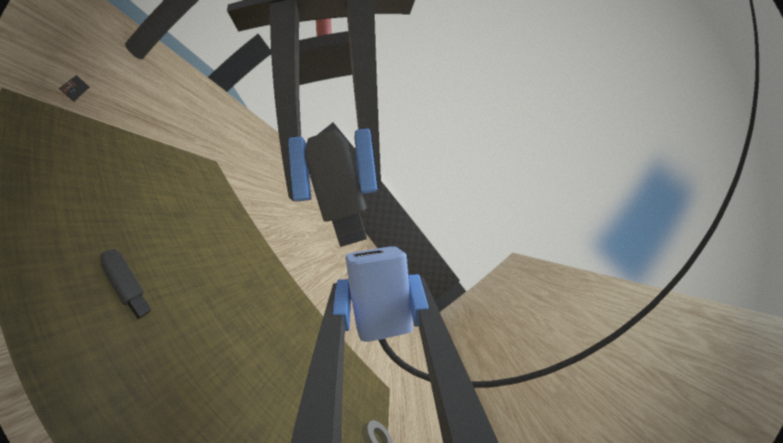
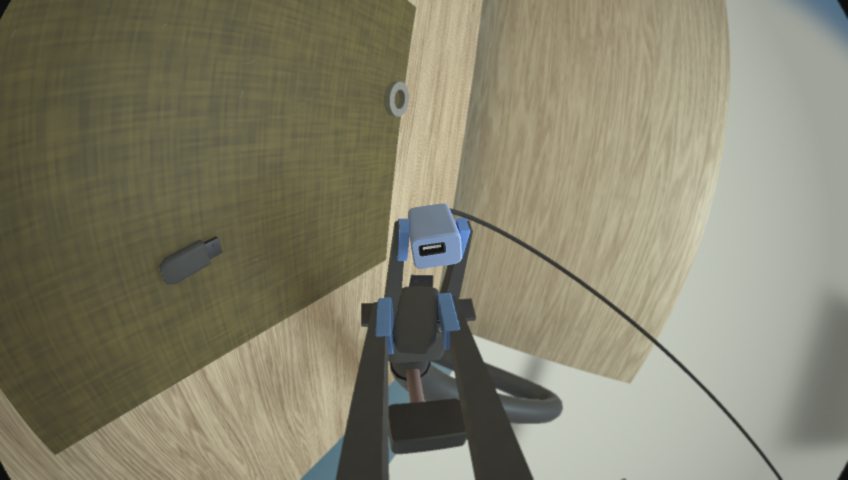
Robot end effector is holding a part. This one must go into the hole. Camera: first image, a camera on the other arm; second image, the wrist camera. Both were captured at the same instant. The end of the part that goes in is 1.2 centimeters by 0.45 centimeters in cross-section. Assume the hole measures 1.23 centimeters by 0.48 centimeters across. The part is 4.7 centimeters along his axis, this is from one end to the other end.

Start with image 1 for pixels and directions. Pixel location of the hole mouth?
(368, 253)
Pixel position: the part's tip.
(353, 242)
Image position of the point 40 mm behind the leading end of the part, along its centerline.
(326, 151)
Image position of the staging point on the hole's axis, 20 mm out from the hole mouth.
(363, 211)
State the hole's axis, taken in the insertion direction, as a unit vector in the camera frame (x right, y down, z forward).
[0.10, 0.99, 0.13]
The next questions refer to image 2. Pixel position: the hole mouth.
(432, 249)
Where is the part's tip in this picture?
(422, 278)
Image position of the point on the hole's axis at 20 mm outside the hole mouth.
(437, 271)
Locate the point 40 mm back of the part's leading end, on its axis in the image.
(413, 336)
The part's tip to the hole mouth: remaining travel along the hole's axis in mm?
8.6 mm
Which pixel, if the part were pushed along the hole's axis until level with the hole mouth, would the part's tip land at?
(421, 268)
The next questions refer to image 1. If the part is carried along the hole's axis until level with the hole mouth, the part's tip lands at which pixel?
(356, 261)
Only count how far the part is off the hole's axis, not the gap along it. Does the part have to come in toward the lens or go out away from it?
out
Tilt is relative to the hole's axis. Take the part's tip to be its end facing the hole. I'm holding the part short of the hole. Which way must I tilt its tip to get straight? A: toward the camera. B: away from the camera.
A
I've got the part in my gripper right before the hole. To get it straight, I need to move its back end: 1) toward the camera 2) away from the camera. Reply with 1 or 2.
2
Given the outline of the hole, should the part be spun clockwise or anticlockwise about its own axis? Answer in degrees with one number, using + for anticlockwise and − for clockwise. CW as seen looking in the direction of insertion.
5
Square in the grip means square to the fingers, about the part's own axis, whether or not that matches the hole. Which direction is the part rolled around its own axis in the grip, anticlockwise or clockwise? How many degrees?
0°
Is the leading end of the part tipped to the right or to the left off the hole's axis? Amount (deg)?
Right, 10°
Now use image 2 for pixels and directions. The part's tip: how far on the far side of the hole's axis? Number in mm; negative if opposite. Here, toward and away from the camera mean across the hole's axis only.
11.2
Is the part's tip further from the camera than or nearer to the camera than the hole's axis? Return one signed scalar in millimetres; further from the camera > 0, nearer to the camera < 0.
11.2
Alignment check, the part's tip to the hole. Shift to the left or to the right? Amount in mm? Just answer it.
Right, 7.8 mm
